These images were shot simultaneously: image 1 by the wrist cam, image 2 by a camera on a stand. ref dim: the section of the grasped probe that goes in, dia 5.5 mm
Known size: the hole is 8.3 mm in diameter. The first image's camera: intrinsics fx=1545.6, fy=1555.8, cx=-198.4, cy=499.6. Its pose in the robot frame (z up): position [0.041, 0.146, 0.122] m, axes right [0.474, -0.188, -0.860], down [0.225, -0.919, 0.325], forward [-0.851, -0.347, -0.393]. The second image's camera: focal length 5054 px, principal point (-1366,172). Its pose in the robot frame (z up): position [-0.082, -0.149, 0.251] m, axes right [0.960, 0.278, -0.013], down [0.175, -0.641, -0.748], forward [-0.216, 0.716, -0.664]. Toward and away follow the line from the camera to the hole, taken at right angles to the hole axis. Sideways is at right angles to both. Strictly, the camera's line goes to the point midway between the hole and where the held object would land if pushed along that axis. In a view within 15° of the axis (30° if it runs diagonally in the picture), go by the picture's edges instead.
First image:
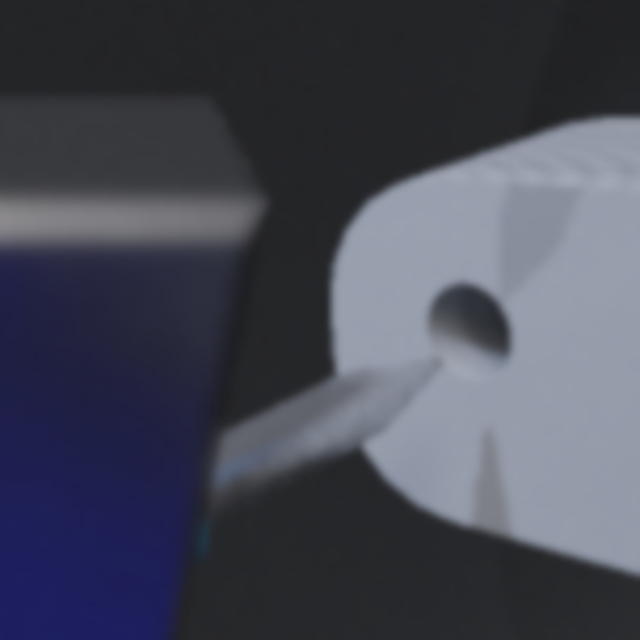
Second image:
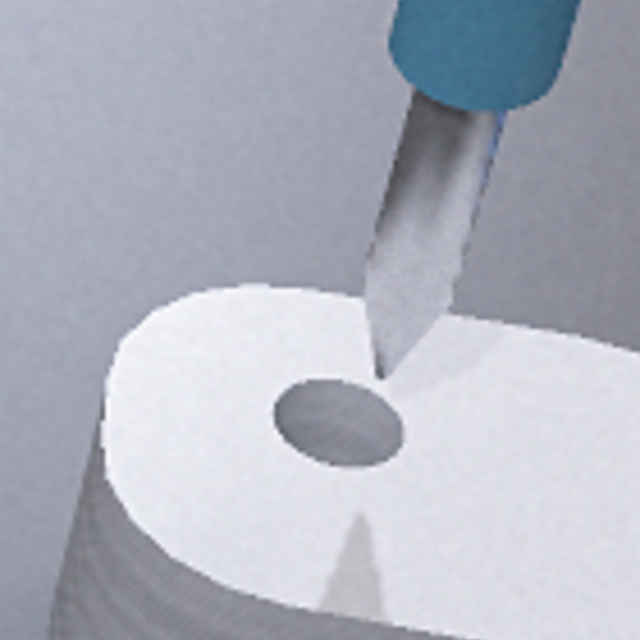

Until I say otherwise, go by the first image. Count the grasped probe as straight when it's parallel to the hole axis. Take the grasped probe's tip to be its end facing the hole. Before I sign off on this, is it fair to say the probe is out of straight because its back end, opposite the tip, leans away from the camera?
Yes
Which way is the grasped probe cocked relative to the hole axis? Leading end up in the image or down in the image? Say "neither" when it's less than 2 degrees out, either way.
up
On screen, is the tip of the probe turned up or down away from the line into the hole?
up
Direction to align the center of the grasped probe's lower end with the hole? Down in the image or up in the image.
up
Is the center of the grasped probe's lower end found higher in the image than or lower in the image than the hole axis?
lower
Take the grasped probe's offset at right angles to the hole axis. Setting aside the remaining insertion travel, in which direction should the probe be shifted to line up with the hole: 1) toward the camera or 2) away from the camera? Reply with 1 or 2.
2
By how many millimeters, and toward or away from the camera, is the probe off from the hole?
1.1 mm toward the camera.
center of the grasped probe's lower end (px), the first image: (439,362)
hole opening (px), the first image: (468,332)
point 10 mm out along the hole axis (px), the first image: (381,367)
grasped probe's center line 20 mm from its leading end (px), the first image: (251,460)
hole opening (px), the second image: (338,423)
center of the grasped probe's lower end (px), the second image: (382,375)
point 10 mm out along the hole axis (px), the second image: (372,310)
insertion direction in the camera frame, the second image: [0.01, 0.75, 0.66]
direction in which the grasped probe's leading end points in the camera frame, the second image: [0.06, 0.69, 0.72]
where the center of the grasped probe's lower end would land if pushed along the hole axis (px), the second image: (364,435)
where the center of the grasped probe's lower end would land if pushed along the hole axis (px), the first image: (485,343)
